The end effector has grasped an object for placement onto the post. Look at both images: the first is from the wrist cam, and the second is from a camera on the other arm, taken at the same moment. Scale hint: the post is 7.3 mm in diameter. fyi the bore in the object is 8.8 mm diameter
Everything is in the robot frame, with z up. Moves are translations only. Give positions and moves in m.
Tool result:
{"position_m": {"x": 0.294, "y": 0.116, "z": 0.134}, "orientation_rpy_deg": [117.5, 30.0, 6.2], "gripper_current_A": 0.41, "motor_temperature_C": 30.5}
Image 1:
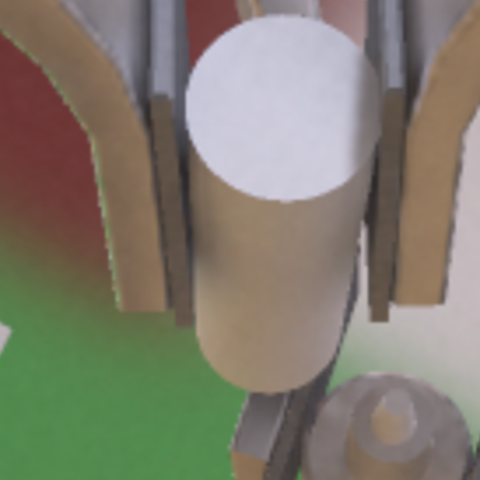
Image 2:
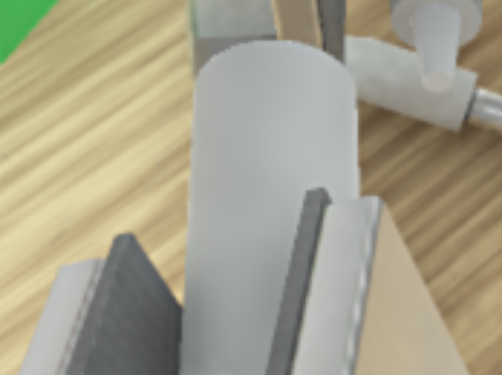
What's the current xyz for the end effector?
{"x": 0.294, "y": 0.116, "z": 0.134}
